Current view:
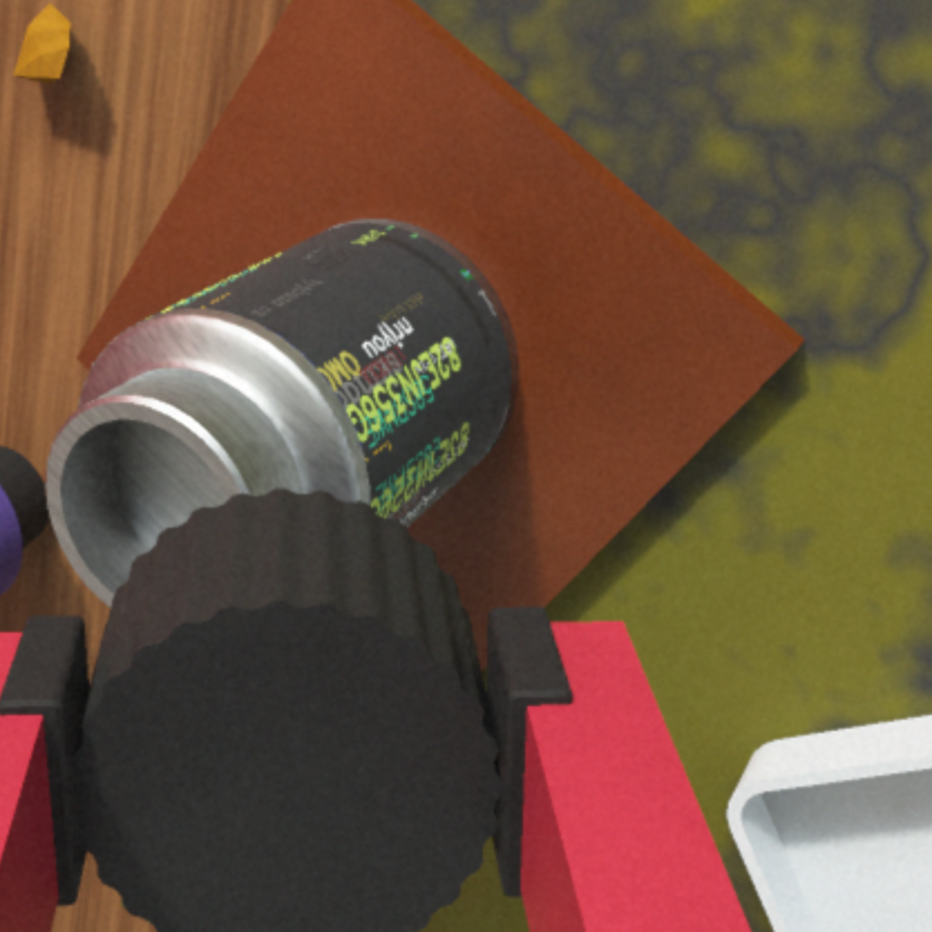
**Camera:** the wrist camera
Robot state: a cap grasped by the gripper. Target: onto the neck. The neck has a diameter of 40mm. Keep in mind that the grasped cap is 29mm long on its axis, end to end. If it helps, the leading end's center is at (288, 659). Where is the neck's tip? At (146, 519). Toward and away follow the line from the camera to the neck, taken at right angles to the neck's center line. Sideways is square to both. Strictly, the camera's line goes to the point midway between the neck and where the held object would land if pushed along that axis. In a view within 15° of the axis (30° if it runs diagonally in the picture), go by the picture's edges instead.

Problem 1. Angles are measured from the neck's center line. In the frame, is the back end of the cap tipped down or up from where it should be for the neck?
down
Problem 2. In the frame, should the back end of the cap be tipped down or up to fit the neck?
up
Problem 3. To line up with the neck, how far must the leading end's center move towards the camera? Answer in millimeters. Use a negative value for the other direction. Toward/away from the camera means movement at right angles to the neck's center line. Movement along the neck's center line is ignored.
-34.5
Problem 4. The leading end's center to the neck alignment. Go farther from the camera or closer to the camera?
Farther
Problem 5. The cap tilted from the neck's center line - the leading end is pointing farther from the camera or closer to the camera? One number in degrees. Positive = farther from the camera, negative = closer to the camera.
23
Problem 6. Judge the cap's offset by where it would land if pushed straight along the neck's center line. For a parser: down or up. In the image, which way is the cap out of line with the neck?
down
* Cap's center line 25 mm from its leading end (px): (286, 773)
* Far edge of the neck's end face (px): (79, 576)
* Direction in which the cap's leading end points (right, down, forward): [-0.01, -0.35, 0.94]
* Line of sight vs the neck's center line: 43°
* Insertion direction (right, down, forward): [0.48, -0.33, 0.81]
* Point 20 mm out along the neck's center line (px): (66, 573)
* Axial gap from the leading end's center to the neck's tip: 32.0 mm
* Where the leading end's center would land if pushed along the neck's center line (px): (401, 553)
